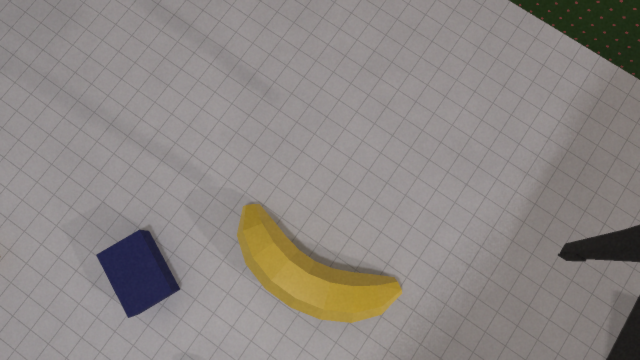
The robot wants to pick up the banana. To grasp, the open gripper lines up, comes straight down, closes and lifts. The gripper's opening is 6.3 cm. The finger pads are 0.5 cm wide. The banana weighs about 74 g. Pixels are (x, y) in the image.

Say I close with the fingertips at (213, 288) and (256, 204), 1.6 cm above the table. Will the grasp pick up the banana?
No
